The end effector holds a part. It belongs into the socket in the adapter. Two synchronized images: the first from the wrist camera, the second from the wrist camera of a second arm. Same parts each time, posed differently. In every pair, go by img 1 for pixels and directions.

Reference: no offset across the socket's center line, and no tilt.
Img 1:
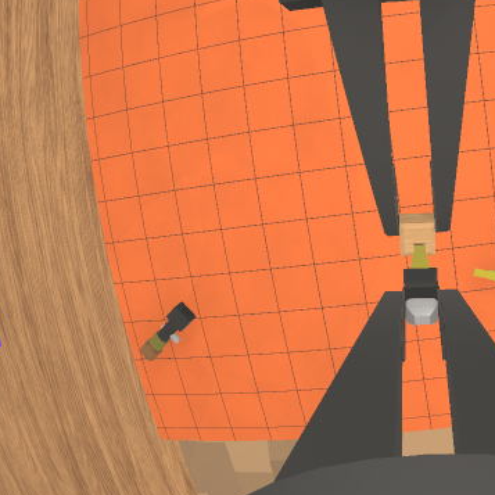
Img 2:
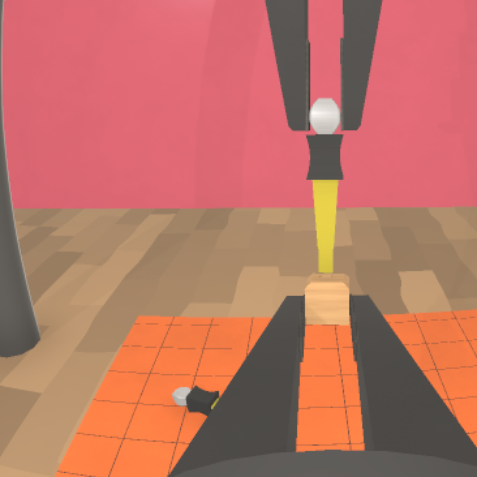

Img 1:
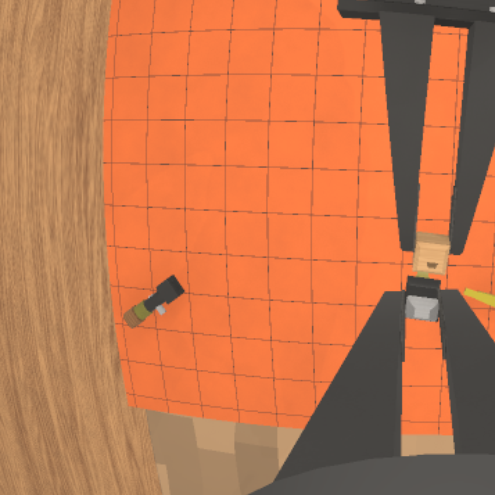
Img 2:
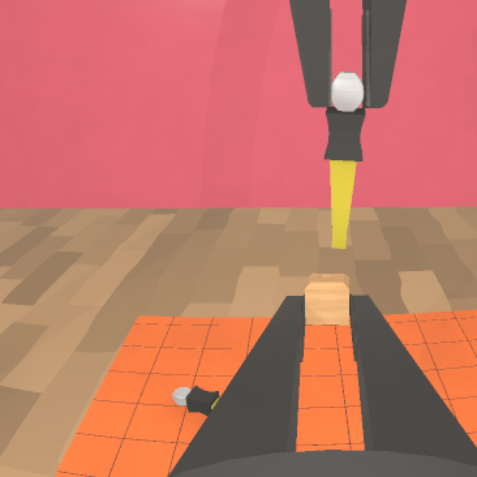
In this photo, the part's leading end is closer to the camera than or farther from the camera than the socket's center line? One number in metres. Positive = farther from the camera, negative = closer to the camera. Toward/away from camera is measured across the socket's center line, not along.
-0.0010

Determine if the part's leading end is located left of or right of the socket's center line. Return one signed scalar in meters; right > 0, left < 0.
-0.0048

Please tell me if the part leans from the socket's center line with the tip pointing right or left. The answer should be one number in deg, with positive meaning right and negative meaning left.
0

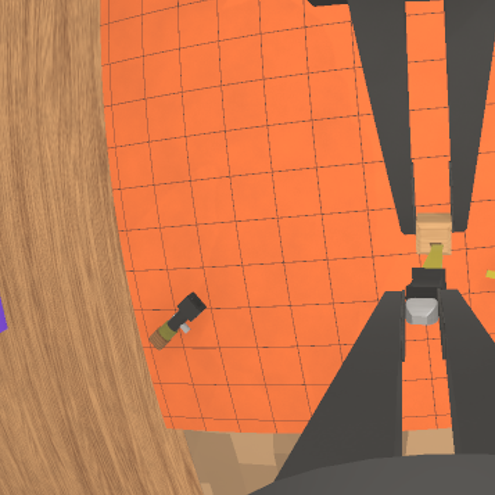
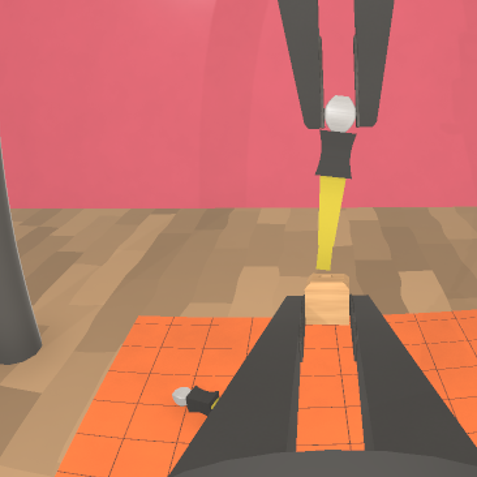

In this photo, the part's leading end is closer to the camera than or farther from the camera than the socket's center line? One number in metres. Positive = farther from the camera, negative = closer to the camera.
-0.0005

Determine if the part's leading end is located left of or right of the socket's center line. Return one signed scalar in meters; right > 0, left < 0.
0.0011

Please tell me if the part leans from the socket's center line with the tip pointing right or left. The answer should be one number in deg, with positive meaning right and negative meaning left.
6

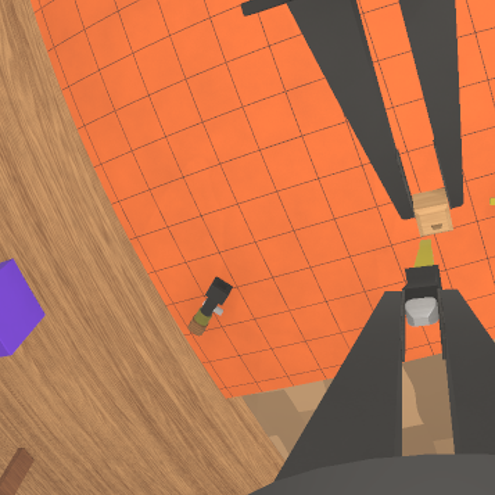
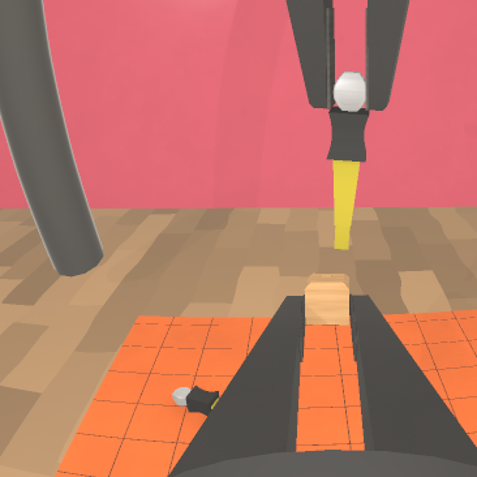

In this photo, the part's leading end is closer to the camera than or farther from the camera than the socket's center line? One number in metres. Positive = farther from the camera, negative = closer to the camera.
-0.0007

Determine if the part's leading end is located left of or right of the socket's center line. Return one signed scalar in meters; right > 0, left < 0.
-0.0060

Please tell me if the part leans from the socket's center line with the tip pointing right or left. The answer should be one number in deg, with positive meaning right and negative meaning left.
4

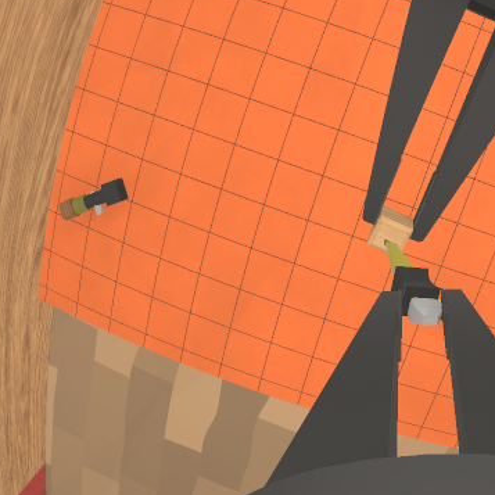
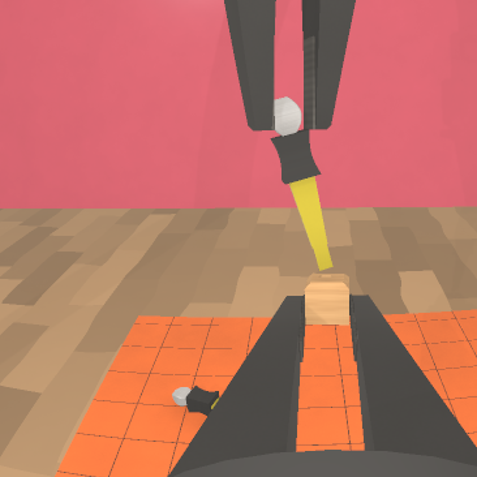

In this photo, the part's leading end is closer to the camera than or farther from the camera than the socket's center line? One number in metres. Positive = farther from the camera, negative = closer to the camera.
-0.0014

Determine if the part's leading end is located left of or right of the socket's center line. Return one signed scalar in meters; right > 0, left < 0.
0.0005

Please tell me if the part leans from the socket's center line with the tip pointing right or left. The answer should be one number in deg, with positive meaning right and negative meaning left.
-15
